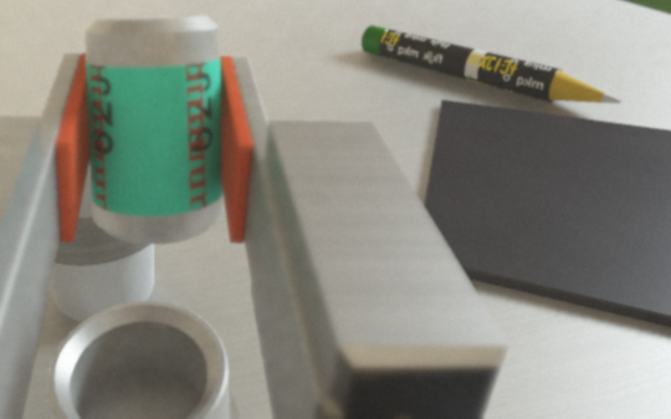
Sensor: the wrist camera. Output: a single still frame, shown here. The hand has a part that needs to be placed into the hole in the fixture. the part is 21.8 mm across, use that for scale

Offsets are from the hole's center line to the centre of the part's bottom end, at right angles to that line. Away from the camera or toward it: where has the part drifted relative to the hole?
Away from it
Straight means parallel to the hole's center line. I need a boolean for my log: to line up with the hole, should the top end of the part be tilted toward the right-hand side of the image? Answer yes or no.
no
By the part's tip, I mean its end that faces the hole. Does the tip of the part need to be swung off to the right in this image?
Yes.
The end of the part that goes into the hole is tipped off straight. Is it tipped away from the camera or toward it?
toward
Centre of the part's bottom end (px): [158, 222]
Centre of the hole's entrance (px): [137, 365]
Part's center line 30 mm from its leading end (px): [152, 45]
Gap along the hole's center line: 21 mm
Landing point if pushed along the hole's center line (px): [165, 318]
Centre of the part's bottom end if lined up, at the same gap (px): [128, 263]
